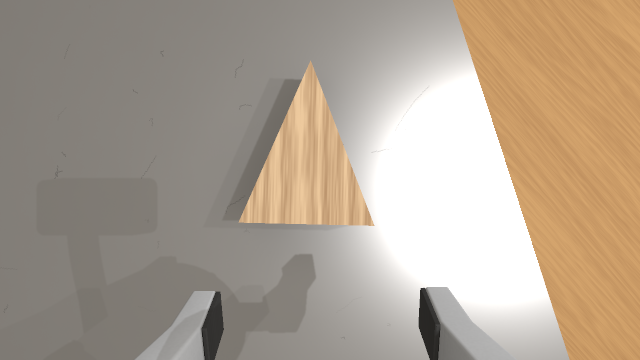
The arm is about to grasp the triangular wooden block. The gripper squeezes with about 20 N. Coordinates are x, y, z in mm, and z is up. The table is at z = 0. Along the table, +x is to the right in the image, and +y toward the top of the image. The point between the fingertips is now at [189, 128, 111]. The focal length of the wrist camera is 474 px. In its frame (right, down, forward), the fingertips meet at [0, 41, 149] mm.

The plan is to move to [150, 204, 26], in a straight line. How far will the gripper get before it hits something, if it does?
About 100 mm

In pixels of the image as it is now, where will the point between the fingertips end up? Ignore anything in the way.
[242, 117]
